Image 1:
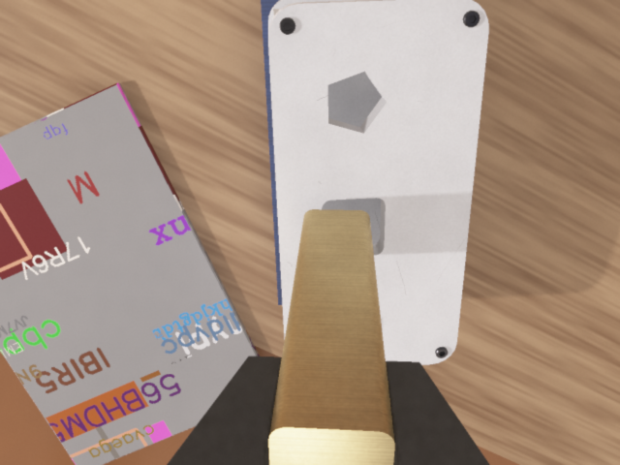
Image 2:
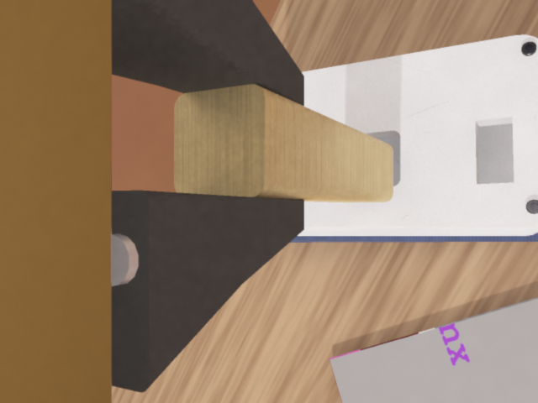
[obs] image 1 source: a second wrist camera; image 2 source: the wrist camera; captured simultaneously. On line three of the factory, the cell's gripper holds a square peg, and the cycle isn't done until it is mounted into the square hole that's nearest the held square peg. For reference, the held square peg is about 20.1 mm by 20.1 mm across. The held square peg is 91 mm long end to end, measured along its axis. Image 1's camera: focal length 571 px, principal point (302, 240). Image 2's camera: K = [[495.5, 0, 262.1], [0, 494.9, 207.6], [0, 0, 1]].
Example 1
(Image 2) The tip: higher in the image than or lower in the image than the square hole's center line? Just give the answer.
Lower

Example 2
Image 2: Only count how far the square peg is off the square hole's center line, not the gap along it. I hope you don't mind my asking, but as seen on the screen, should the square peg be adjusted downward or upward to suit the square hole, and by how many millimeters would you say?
Upward, 7 mm

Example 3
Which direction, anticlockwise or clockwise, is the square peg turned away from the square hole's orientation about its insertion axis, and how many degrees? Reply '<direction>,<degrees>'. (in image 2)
clockwise,2

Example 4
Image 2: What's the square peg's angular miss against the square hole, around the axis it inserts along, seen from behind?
2 degrees clockwise

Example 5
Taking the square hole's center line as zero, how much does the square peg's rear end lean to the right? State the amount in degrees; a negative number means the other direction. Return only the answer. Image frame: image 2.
0

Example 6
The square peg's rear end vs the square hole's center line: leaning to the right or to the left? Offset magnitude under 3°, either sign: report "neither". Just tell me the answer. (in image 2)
neither

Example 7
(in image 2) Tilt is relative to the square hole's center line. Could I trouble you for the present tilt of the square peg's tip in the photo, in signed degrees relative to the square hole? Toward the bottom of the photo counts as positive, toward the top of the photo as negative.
-7°
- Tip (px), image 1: (336, 240)
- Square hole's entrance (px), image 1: (353, 228)
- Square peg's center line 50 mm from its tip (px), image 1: (334, 333)
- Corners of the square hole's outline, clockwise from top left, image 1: (321, 200), (385, 197), (383, 254), (322, 258)
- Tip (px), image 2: (363, 173)
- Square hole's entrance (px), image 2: (372, 159)
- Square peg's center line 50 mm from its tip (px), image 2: (306, 161)
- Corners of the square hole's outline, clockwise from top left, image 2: (345, 135), (400, 129), (400, 186), (344, 188)
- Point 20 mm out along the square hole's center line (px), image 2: (354, 147)
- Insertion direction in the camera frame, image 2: [0.48, 0.12, 0.87]
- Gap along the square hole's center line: 9 mm
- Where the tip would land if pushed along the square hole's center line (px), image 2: (371, 177)
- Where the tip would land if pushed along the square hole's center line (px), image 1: (333, 228)

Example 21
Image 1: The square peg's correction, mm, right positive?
6 mm
